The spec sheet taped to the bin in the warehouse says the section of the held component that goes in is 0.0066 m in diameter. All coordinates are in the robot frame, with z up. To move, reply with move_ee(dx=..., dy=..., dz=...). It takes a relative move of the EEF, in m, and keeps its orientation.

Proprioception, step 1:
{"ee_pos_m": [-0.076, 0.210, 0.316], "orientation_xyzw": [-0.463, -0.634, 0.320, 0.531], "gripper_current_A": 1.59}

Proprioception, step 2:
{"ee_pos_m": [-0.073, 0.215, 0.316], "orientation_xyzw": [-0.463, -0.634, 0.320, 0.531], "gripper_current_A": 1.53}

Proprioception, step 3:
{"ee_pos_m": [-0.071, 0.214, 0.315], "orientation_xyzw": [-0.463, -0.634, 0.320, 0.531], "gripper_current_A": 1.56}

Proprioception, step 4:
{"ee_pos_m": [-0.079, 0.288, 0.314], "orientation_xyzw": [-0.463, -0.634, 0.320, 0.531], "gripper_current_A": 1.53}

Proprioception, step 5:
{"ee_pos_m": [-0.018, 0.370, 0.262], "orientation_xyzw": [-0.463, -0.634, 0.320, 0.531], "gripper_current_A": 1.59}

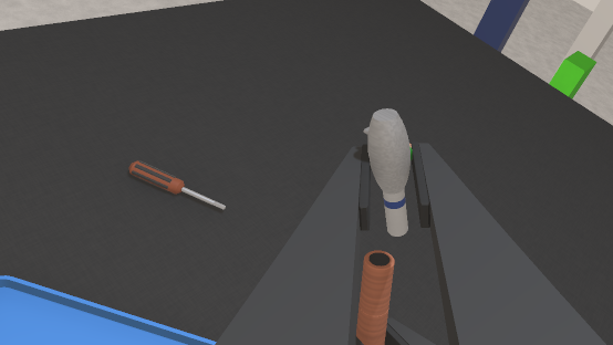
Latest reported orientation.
[-0.463, -0.634, 0.320, 0.531]
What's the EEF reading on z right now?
0.262 m
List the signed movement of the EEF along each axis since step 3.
[0.053, 0.156, -0.053]
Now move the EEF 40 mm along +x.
move_ee(dx=0.040, dy=0.000, dz=0.000)
